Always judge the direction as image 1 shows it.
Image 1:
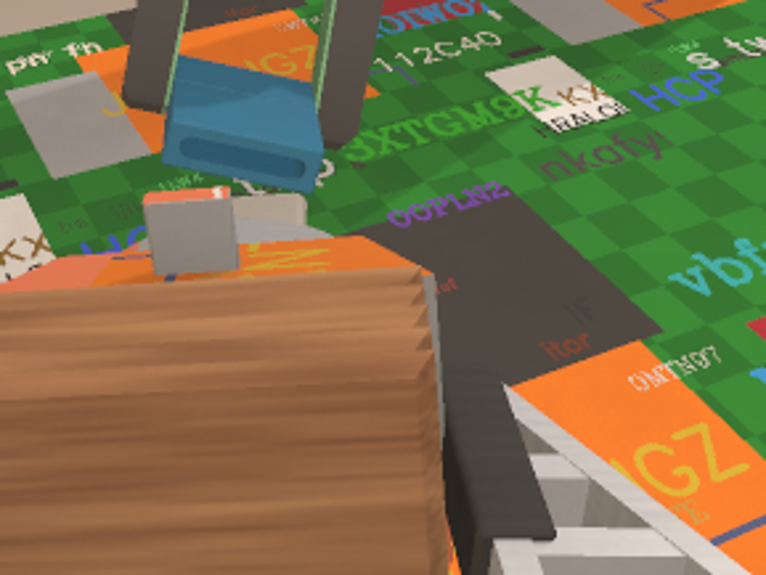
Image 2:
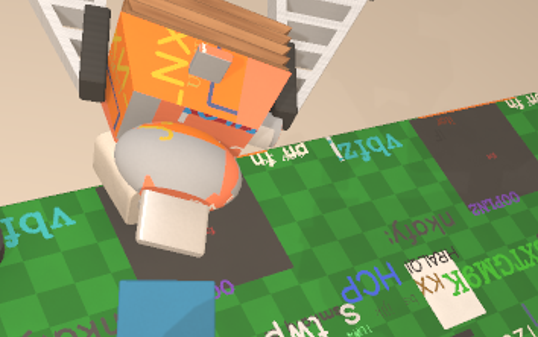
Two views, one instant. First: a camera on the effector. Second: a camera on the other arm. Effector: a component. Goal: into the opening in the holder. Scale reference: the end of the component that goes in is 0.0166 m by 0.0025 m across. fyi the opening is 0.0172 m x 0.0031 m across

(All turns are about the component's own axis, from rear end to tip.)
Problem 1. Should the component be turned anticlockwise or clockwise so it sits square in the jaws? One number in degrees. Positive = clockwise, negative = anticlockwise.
7.8
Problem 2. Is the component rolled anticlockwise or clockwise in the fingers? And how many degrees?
Anticlockwise, 7.8 degrees
